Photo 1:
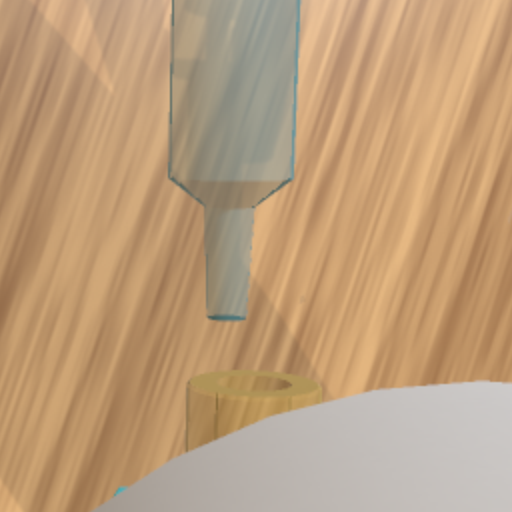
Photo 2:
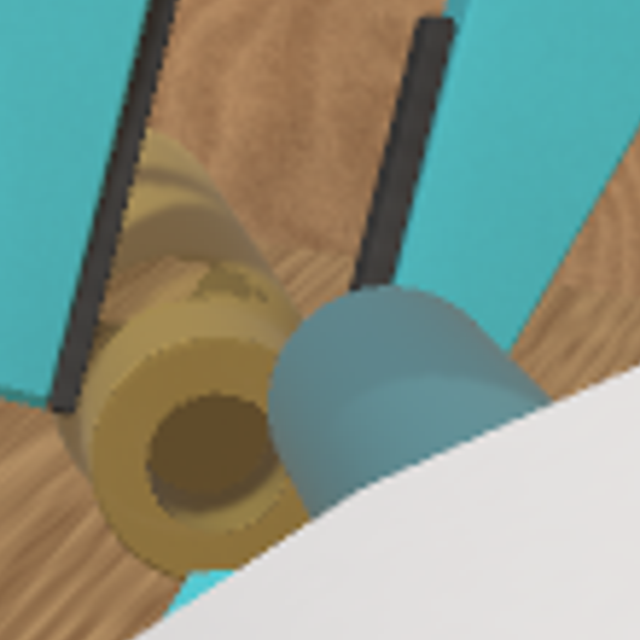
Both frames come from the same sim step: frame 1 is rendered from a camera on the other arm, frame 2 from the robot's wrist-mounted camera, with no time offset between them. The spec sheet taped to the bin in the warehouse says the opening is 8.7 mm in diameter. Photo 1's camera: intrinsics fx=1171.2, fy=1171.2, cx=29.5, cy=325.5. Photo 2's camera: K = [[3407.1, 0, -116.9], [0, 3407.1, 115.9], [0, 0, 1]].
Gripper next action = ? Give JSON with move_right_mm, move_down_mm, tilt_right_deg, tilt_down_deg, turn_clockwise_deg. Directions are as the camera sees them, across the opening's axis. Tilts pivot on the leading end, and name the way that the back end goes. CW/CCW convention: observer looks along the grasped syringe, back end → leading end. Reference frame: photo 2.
{"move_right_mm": -7.2, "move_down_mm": 8.1, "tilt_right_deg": 0, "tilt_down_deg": 0, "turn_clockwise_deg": 0}
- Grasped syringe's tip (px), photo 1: [226, 318]
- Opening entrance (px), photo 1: [253, 383]
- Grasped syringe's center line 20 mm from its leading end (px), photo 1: [231, 129]
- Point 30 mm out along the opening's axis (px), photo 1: [262, 122]
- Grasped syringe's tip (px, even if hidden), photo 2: [354, 358]
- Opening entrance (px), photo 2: [217, 463]
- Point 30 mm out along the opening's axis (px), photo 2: [263, 578]
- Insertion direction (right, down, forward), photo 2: [0.02, -0.10, 0.99]
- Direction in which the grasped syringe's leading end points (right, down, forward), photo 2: [0.02, -0.10, 0.99]
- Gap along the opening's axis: 9 mm
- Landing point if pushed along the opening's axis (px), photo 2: [336, 332]
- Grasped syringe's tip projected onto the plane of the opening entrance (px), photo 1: [223, 401]
